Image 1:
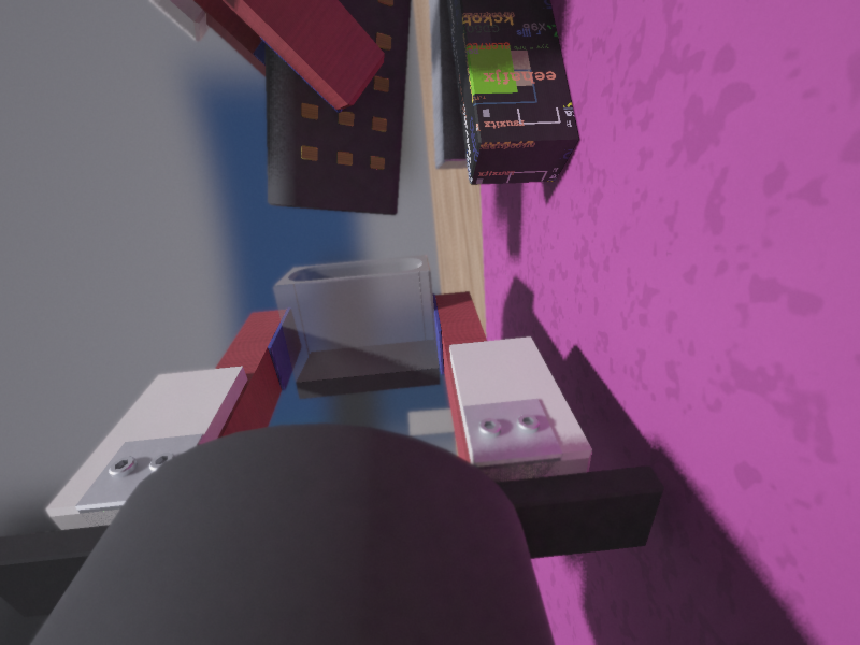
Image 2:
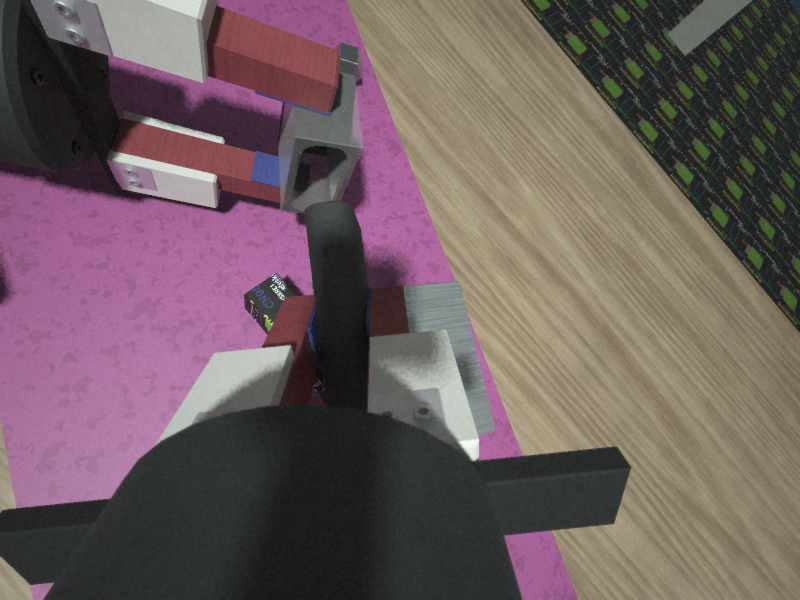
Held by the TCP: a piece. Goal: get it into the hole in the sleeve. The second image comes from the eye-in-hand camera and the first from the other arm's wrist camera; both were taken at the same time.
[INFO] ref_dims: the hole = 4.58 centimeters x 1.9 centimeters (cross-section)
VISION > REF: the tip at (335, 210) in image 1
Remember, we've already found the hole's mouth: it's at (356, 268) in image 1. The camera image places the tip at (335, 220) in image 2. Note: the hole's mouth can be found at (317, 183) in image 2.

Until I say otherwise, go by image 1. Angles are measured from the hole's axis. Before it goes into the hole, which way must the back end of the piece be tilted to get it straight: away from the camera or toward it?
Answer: The back end must be tilted 3° toward the camera.
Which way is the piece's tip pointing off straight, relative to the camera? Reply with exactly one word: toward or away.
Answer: toward
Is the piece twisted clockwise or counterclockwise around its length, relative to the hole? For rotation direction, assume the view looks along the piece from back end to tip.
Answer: Counterclockwise
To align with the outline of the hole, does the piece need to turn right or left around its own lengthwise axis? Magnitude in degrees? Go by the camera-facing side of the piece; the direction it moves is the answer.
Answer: 24 degrees left
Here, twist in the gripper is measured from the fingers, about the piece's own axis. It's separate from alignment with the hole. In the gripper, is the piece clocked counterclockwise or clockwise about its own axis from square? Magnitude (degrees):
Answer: 0 degrees
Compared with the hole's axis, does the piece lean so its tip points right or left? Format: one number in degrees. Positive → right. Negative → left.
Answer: -11
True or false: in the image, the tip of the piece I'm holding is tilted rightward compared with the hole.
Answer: False
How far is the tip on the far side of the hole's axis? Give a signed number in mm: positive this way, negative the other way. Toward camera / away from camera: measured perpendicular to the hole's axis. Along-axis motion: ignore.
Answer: 6
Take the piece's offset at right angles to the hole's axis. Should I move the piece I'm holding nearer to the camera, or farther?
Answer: I should move it nearer.
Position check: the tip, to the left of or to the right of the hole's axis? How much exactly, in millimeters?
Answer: 4 mm left
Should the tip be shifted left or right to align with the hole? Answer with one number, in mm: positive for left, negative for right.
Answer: -4
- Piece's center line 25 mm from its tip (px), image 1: (337, 134)
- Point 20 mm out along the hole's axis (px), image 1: (347, 212)
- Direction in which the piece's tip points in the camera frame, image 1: [-0.09, 0.96, 0.28]
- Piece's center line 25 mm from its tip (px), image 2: (342, 278)
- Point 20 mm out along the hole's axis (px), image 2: (320, 223)
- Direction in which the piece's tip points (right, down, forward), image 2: [-0.14, -0.99, 0.10]
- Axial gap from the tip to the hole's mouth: 21 mm
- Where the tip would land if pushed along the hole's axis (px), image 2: (331, 178)
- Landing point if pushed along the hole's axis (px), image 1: (345, 266)
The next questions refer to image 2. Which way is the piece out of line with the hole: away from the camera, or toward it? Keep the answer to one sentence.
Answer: It is out of line toward the camera.
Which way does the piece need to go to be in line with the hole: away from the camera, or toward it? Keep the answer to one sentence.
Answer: It needs to go away from the camera.
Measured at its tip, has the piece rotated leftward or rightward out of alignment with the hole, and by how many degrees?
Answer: Leftward, 2°
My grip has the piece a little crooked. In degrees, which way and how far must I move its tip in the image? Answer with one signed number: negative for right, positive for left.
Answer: -2°
